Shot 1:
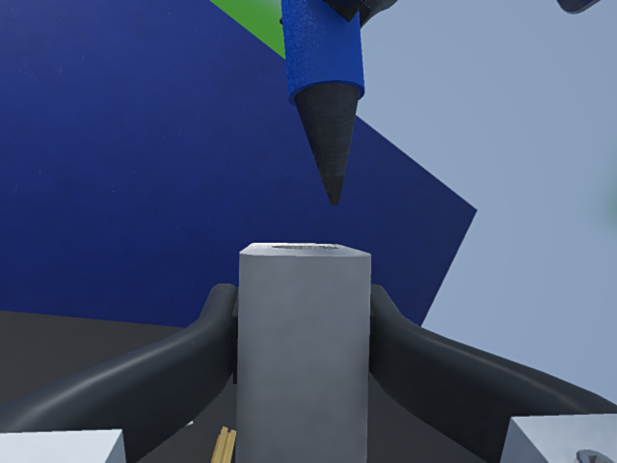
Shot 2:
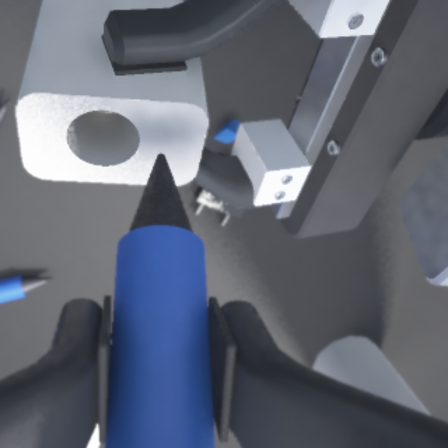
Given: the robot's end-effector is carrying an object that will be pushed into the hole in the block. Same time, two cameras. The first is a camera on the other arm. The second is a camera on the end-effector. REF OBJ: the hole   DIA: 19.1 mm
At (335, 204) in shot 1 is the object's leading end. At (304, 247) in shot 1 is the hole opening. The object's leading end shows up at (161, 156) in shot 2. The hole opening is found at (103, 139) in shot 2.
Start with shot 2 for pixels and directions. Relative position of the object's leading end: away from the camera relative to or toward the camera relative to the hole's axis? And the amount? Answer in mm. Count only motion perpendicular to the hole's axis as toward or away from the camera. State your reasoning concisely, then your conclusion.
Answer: Shot 2: leading end at (161, 156), hole at (103, 139)
Shot 1: leading end at (335, 204), hole at (304, 247)
Let g be the gap along the axis, d the offset away from shot 2's camera, and s the offset to the right in shot 2
s ≈ 14.5 mm
In shot 2 it looks 2.6 mm out along the axis: 0.66 g + 0.75 d - 0.06 s = 2.6
In shot 1 it looks 10.4 mm out along the axis: 1.0 g - 0.01 d - 0.06 s = 10.4
Solving: g = 11.2 mm, d = -5.2 mm
Answer: Toward, 5.2 mm
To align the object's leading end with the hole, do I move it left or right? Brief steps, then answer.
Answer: Leading end at (161, 156), hole at (103, 139)
Gap along the axis ≈ 11.2 mm
Pushed straight in, it lands at (160, 125)
Its miss has a component of 56.6 px right
Scale that way ≈ 3.9 px/mm
Offset = 56.6 / 3.9 = 14.5 mm
Answer: Left
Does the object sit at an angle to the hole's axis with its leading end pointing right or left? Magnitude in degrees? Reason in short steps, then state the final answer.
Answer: Leading end at (161, 156)
50 mm back along its center line: (160, 361)
If it were straight, that would be at (169, 351)
The difference has a component of 7.0 px left
At about 5.55 px/mm, that's 7.0 / 5.55 = 1.3 mm
Its tail end leans asin(1.3 / 50) = 1° that way, so its leading end points right
Answer: Right, 1 deg
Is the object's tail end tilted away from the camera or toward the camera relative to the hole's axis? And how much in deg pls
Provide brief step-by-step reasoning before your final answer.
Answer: If it were straight, the object would be seen about 43° from end-on
It's seen about 48° from end-on
Its tail end leans 48 - 43 = 5° away from the camera, so its leading end points toward the camera
Answer: Away, 5 deg
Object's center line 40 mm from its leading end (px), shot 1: (322, 39)
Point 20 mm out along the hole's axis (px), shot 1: (306, 176)
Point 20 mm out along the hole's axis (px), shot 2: (99, 196)
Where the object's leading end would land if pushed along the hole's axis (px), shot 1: (334, 251)
